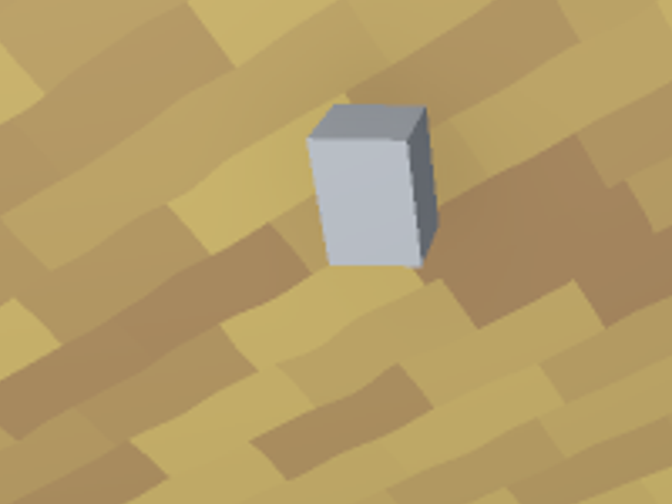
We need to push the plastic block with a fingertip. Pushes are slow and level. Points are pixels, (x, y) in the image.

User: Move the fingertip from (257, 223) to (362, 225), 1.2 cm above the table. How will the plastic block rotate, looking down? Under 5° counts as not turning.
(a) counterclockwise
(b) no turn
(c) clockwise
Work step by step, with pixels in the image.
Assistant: In the image, it goes mostly right.
The center of mass is at (378, 185).
The push's line passes below the center of mass.
Pushing right, below the center of mass, turns it counterclockwise.
Answer: a
